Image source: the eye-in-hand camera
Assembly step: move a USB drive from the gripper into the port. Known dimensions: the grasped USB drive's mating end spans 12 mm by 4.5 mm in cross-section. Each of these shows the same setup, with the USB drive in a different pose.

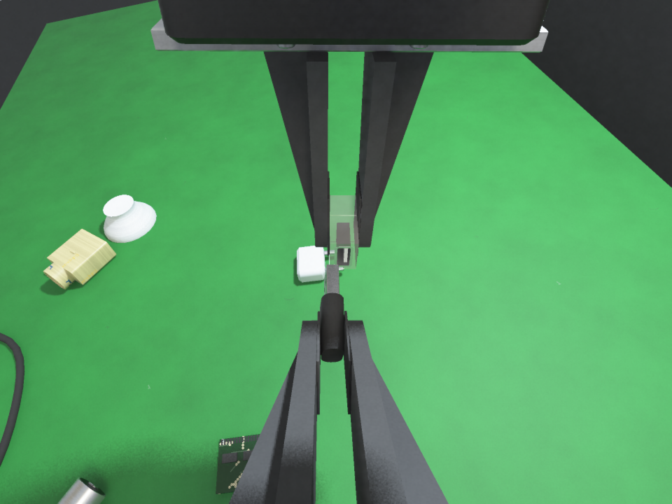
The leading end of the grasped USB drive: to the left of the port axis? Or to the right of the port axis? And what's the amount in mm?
4.8 mm left
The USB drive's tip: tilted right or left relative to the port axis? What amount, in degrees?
0.0°
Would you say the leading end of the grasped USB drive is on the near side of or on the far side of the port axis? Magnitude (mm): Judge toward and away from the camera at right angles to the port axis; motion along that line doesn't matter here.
1.8 mm to the near side
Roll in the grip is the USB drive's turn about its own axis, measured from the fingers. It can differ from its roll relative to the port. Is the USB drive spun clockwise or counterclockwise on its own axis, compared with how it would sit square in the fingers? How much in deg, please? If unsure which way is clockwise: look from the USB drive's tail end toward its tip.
4.5° clockwise
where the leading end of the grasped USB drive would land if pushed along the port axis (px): [330, 254]
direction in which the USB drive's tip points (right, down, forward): [-0.01, -0.83, 0.56]
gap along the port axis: 7.9 mm

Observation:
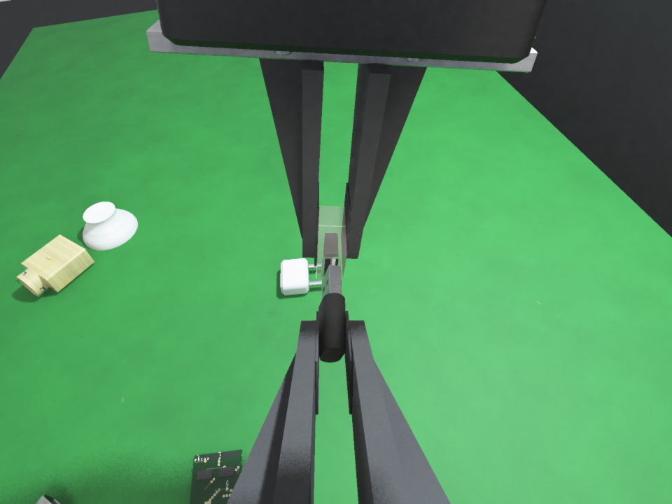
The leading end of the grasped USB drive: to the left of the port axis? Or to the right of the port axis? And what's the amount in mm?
0.1 mm right
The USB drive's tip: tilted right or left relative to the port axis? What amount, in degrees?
0.0°
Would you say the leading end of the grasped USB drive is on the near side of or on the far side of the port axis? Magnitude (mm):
2.2 mm to the near side
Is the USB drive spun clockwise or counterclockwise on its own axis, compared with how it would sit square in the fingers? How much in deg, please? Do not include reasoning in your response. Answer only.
13.6° clockwise
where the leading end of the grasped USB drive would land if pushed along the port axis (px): [331, 264]
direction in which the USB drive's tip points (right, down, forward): [-0.01, -0.81, 0.59]
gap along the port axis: 4.1 mm

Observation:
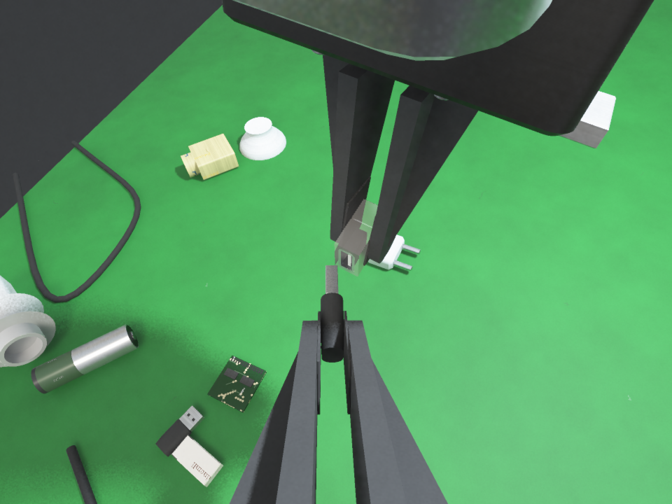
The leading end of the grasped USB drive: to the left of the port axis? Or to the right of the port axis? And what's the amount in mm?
2.2 mm left
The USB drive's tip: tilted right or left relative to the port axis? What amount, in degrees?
27.9° left
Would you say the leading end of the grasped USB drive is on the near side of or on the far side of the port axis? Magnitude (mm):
4.0 mm to the near side
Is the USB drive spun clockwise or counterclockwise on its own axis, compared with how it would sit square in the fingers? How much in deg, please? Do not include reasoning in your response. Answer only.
0.0°
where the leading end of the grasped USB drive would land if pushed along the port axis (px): [343, 254]
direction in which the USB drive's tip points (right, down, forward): [-0.01, -0.81, 0.59]
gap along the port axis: 9.5 mm

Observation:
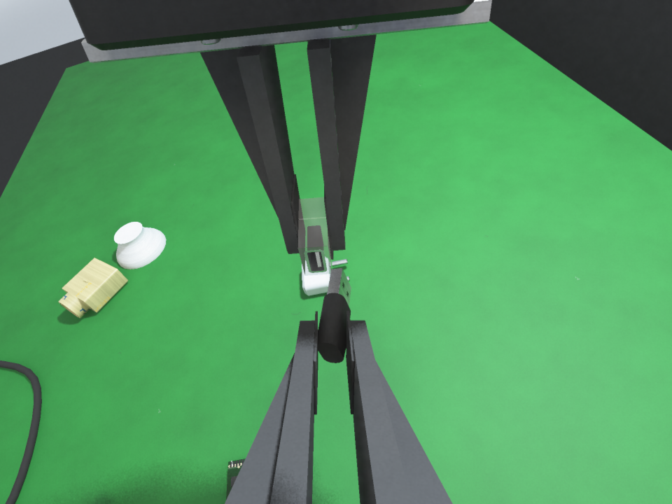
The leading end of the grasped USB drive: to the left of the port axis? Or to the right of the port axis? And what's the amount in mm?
9.3 mm right
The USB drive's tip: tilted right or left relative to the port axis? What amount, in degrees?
9.3° right
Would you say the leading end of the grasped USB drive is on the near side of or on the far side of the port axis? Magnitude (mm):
7.6 mm to the far side
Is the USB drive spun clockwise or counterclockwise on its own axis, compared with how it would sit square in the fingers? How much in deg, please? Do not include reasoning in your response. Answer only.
18.9° counterclockwise
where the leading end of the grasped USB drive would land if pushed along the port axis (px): [341, 272]
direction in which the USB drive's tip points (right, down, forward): [0.13, -0.72, 0.68]
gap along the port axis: 2.9 mm

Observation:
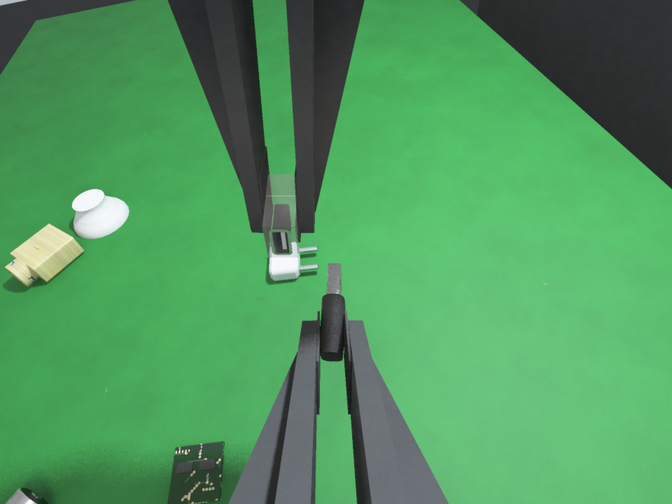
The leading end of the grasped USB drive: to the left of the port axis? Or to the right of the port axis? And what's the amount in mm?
19.5 mm right
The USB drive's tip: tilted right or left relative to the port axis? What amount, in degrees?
2.4° right
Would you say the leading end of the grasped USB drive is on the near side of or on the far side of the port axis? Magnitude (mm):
13.5 mm to the far side
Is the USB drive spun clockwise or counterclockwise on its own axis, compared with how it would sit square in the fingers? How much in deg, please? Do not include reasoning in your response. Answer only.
4.9° counterclockwise
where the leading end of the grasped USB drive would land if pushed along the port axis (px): [335, 265]
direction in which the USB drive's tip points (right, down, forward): [0.05, -0.88, 0.47]
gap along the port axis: 1.7 mm

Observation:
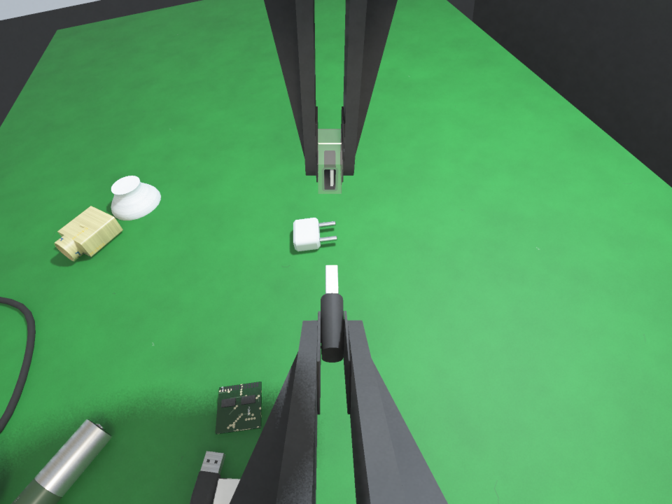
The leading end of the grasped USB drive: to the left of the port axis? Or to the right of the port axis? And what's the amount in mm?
0.0 mm
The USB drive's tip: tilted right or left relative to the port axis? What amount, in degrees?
0.0°
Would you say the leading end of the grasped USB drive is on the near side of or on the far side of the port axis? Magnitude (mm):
0.0 mm
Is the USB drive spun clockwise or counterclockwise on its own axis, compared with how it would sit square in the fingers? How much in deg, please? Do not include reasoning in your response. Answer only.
0.0°
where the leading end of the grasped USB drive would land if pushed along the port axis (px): [329, 179]
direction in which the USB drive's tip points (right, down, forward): [-0.01, -0.81, 0.59]
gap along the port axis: 49.2 mm
